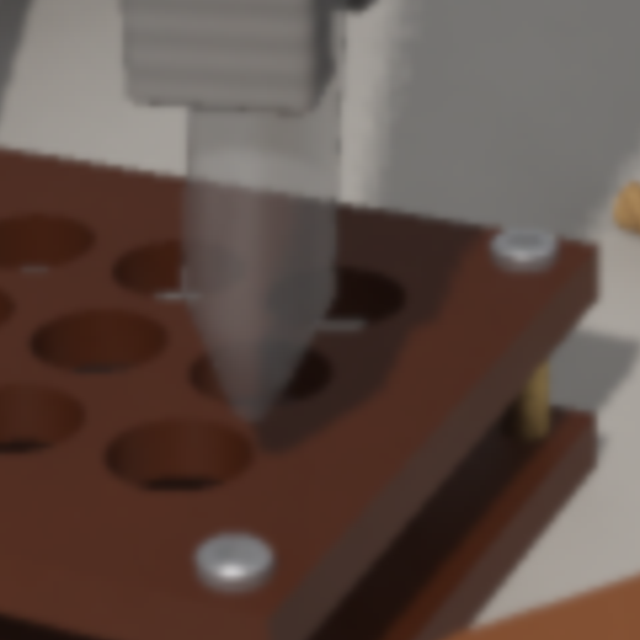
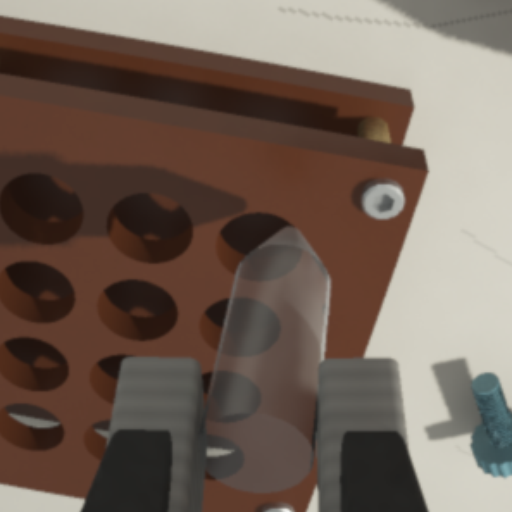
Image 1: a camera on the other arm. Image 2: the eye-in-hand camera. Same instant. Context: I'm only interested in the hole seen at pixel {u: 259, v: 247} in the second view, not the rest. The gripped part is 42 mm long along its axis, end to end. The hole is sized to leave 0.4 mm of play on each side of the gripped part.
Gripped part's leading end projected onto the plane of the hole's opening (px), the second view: (290, 204)
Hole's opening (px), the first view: (178, 454)
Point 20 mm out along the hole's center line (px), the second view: (255, 338)

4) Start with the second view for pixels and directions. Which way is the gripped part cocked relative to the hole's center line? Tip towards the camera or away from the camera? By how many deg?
Away, 3°
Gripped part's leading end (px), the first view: (251, 412)
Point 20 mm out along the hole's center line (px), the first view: (168, 250)

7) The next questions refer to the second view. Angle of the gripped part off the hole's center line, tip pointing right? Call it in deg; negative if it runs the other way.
5

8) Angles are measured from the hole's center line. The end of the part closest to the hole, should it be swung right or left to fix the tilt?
It should be swung left.
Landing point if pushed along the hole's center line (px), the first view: (254, 490)
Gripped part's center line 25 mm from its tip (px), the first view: (263, 135)
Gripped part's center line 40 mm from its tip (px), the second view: (256, 444)

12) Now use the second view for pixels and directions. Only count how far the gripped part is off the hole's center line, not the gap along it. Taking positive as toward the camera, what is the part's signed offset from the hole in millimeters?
+8.0 mm

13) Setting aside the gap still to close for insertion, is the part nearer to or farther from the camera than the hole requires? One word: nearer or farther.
nearer
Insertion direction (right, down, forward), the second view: [0.00, -0.55, 0.84]
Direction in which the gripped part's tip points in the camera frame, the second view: [0.09, -0.50, 0.86]
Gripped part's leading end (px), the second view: (290, 235)
